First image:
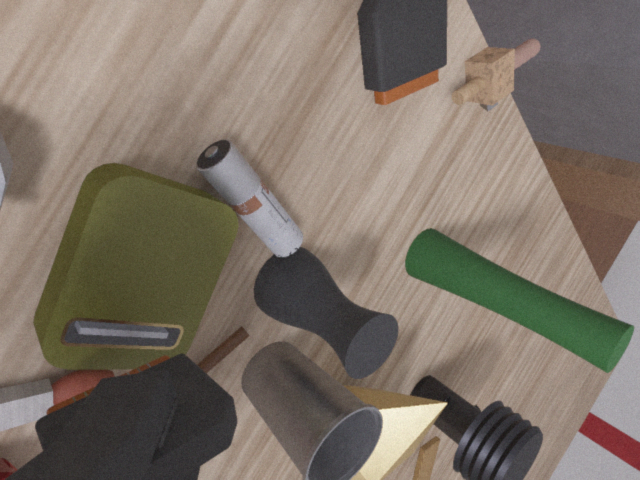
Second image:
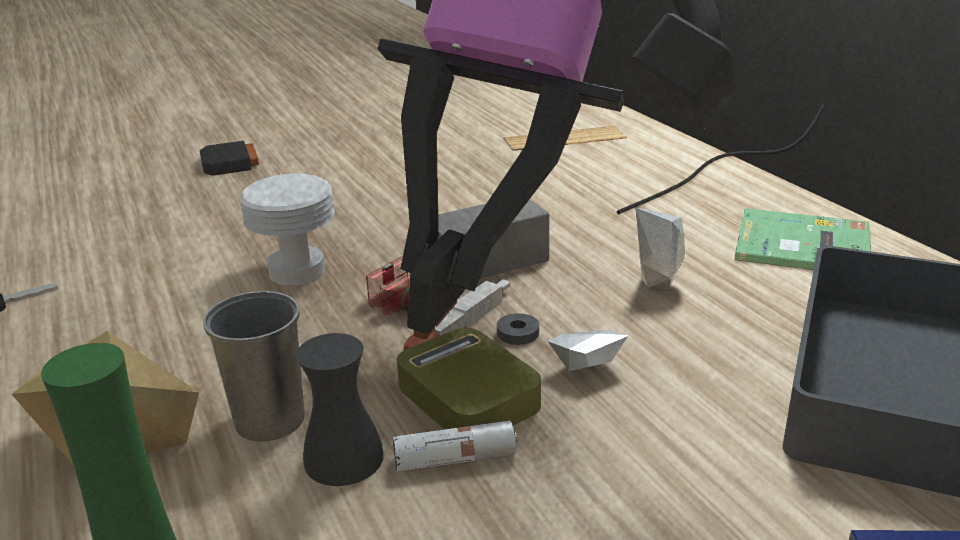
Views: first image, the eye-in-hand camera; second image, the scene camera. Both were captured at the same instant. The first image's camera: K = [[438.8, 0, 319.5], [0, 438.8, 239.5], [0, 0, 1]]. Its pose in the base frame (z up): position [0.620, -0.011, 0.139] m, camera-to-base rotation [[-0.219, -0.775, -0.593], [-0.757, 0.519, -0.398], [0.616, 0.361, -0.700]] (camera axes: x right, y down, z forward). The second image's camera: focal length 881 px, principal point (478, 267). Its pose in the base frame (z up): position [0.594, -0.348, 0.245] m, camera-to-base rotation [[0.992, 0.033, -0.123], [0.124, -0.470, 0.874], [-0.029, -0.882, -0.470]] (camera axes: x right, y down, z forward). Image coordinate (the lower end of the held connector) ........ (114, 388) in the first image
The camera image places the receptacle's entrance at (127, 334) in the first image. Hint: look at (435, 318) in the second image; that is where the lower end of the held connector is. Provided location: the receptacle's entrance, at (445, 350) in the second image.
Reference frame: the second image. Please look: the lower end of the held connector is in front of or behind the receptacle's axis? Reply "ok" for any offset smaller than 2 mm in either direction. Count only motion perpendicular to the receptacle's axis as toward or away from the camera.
Behind
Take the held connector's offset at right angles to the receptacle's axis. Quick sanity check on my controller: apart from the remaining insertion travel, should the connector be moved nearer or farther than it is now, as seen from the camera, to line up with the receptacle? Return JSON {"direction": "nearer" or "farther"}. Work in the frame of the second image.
{"direction": "nearer"}
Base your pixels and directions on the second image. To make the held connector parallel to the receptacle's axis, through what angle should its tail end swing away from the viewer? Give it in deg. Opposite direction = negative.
7.4
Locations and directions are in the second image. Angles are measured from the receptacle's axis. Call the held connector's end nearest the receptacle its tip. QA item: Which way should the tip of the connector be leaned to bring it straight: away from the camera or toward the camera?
The tip should be leaned 7.4° toward the camera.
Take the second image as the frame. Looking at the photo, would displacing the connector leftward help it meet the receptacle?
No
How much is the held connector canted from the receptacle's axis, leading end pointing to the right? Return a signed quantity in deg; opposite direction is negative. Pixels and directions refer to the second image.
-6.6
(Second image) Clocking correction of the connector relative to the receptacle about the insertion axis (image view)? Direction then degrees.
CW 29.0 deg
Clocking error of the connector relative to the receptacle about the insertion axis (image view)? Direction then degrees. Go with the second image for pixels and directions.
CCW 29.0 deg
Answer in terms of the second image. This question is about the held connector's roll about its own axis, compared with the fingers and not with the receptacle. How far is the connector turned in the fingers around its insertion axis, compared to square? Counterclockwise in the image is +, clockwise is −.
-5.3°
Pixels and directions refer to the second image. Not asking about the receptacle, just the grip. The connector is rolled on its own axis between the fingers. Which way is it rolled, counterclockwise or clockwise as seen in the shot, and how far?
Clockwise, 5.3°
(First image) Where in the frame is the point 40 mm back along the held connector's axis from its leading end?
(168, 465)
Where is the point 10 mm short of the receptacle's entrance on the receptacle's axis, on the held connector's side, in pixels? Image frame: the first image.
(137, 351)
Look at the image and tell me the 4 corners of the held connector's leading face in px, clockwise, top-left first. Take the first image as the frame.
(44, 408), (168, 353), (172, 371), (51, 429)
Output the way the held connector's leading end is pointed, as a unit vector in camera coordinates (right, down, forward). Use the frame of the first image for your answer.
[-0.65, -0.20, 0.73]
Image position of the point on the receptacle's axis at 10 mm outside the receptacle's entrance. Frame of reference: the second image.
(444, 332)
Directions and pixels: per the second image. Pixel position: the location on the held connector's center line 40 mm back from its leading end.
(441, 249)
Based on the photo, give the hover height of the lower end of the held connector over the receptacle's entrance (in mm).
11 mm
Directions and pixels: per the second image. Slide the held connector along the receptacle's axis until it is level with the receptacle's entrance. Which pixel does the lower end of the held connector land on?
(436, 337)
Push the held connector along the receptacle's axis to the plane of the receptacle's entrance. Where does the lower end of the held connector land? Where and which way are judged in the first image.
(104, 368)
